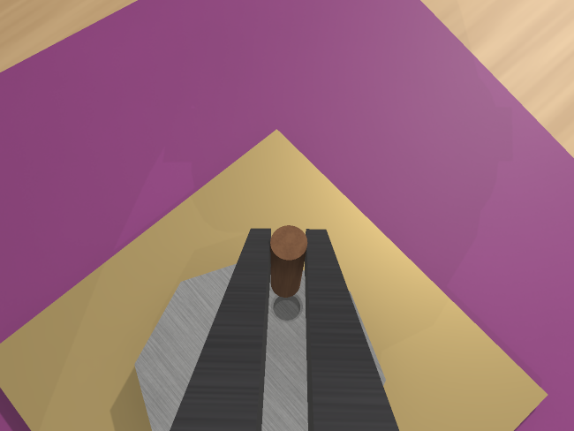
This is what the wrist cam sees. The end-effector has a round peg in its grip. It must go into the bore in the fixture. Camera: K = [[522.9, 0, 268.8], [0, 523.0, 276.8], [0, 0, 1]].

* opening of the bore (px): [286, 306]
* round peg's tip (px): [285, 283]
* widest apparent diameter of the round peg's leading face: 29 px
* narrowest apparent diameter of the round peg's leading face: 28 px
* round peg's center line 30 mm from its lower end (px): [288, 243]
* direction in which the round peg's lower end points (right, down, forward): [0.01, 0.30, 0.96]

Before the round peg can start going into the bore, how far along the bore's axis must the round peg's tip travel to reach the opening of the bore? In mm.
Unclear from nearly end-on: roughly 19 to 37 mm. A side view would settle it.
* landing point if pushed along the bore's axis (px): [283, 306]
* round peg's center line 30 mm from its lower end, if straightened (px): [288, 243]
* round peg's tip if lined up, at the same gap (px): [289, 283]

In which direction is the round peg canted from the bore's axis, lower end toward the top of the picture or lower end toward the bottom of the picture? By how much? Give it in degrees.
0 degrees

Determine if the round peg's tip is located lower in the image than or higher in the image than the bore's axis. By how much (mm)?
0 mm
